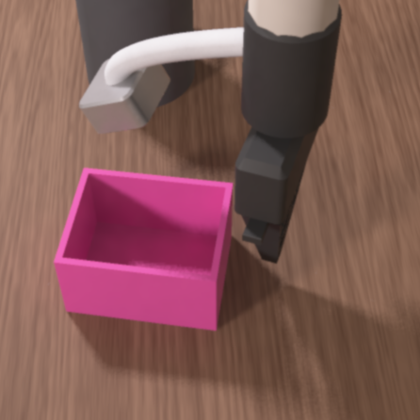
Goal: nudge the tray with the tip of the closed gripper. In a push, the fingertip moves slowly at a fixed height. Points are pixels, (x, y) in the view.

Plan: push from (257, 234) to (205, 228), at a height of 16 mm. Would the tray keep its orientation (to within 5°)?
No.
